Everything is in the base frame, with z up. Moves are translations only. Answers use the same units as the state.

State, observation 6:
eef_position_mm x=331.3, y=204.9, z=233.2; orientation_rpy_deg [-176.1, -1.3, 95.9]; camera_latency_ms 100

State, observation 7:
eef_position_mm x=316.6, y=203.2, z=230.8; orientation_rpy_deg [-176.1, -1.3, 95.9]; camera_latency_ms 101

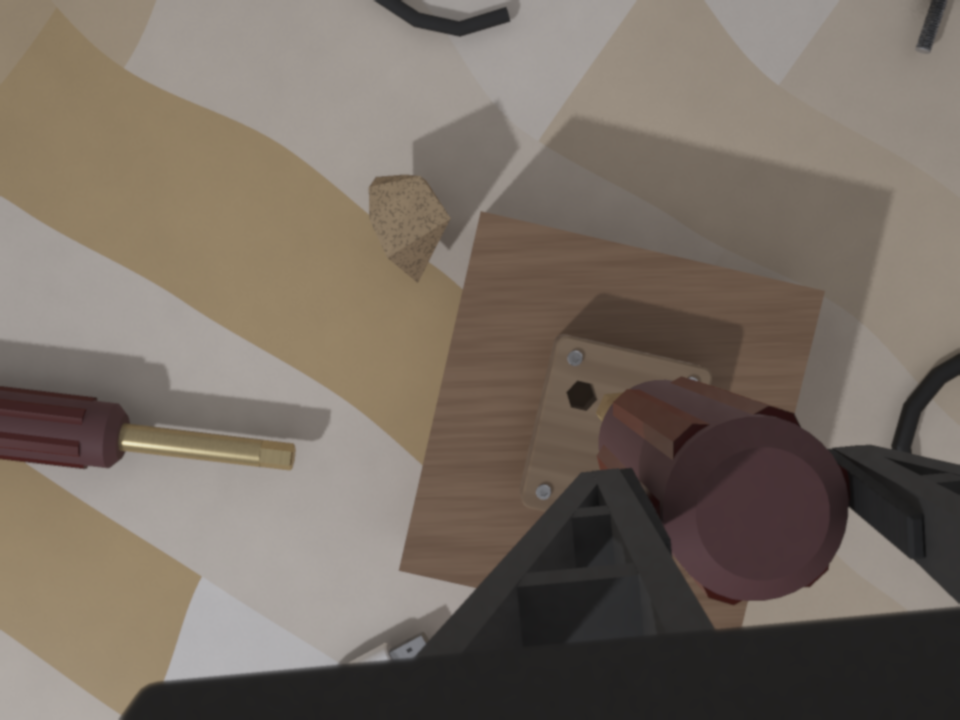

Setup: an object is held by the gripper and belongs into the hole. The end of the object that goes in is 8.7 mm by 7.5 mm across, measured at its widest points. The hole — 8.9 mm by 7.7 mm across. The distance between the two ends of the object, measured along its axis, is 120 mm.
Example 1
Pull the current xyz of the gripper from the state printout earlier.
x=316.6, y=203.2, z=230.8
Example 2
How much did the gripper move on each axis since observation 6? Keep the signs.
x=-14.7, y=-1.7, z=-2.4
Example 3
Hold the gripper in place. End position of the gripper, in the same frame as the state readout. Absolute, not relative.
x=316.6, y=203.2, z=230.8
